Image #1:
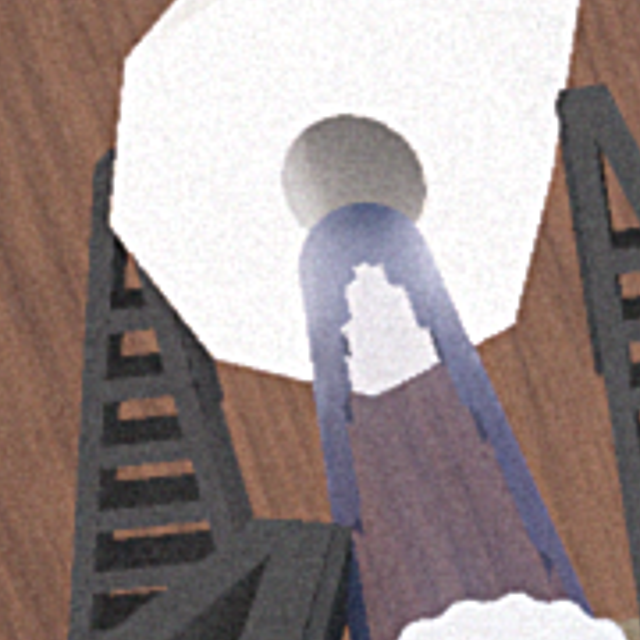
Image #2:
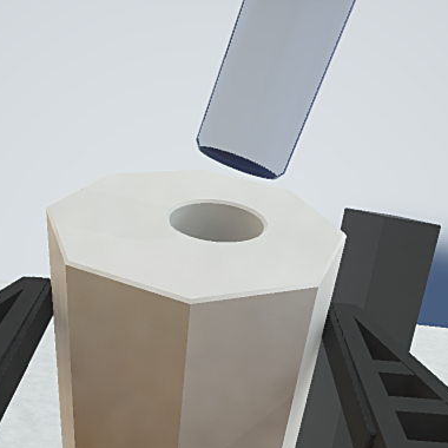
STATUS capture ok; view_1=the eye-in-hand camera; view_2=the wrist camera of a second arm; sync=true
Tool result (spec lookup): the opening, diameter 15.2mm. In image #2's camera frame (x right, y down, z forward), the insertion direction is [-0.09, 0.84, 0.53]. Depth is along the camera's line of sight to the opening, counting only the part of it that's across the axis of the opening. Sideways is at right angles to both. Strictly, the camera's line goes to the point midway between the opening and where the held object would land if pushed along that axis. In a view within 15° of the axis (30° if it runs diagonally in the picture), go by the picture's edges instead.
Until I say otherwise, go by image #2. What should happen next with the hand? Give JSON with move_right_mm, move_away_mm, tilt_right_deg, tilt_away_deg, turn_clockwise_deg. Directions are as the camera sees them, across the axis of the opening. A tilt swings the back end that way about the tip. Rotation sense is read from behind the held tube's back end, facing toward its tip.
{"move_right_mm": -2.2, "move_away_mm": 4.3, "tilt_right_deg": -14, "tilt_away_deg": -9, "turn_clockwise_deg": 0}
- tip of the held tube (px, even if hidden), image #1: (365, 267)
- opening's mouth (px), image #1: (352, 187)
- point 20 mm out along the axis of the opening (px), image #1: (320, 266)
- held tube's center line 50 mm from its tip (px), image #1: (413, 436)
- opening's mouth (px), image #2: (216, 219)
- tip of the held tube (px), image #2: (238, 162)
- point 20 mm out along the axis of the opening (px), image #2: (230, 87)
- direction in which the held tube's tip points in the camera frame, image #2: [-0.34, 0.86, 0.39]
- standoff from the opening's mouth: 0.0109 m
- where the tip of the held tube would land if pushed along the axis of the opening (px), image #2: (229, 232)
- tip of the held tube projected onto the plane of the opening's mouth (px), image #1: (380, 224)
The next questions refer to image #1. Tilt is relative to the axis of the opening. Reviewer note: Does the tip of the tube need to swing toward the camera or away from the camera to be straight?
The tip needs to swing 14° toward the camera.
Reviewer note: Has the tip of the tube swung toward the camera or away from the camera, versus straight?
The tip has swung 14° away from the camera.
